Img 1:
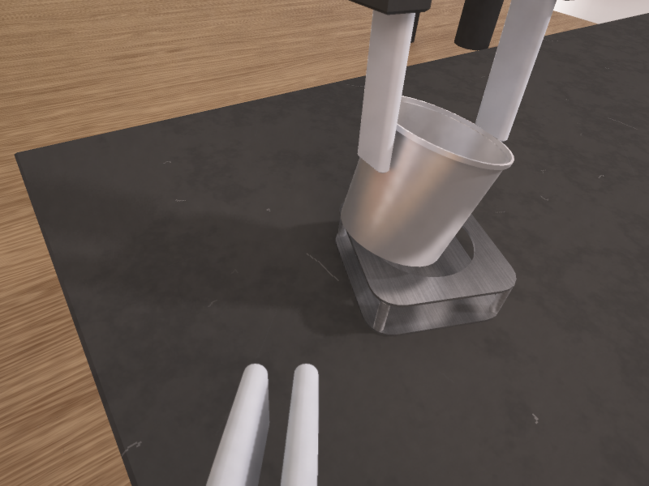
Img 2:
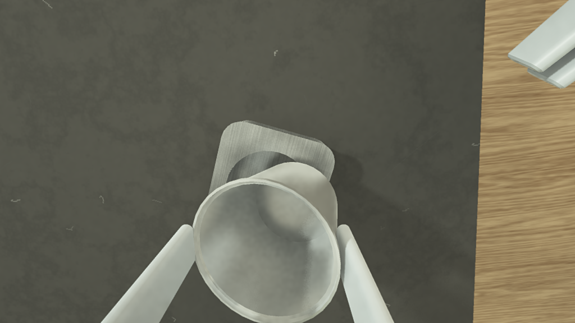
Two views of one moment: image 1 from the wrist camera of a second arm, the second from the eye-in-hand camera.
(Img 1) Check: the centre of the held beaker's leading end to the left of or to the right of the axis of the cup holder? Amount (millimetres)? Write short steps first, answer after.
Leading end at [390, 230], cup holder at [420, 236]
Gap along the axis ≈ 7.3 mm
Pushed straight in, it lands at [388, 241]
Its miss has a component of 29.3 px to the left
Scale that way ≈ 1.99 px/mm
Offset = 29.3 / 1.99 = 14.7 mm
=> Left, 14.7 mm
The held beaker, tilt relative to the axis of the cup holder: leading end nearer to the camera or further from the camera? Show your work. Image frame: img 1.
If it were straight, the held beaker would be seen about 50° from end-on
It's seen about 61° from end-on
Its tail end leans 61 - 50 = 11° further from the camera, so its leading end points nearer to the camera
=> Nearer
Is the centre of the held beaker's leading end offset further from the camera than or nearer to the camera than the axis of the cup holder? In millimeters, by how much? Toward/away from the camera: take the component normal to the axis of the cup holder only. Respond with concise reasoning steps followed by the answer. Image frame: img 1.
Img 1: leading end at [390, 230], cup holder at [420, 236]
Img 2: leading end at [294, 203], cup holder at [267, 193]
Let g be the gap along the axis, d the offset away from img 1's camera, and s the offset to the right in img 1
s ≈ -14.7 mm
In img 1 it looks -1.1 mm out along the axis: 0.77 g + 0.64 d + 0.03 s = -1.1
In img 2 it looks 17.8 mm across the axis (right is positive): -0.54 d - 0.84 s = 17.8
Solving: g = 7.5 mm, d = -10.1 mm
=> Nearer, 10.1 mm
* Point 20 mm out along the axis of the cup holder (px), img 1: [429, 206]
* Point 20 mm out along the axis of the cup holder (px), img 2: [264, 205]
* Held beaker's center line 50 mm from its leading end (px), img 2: [264, 247]
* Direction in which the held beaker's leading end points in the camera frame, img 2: [0.27, -0.17, 0.95]
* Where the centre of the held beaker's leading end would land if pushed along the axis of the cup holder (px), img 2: [294, 198]
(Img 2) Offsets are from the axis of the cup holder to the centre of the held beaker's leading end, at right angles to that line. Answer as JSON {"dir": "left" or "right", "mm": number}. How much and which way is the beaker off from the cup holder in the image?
{"dir": "right", "mm": 17.6}
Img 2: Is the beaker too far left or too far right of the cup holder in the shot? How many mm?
Right, 17.6 mm
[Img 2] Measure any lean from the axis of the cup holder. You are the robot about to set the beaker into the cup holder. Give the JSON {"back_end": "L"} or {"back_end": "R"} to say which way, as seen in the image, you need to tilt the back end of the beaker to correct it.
{"back_end": "R"}
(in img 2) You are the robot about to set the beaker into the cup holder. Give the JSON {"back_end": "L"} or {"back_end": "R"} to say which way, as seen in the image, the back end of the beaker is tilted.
{"back_end": "L"}
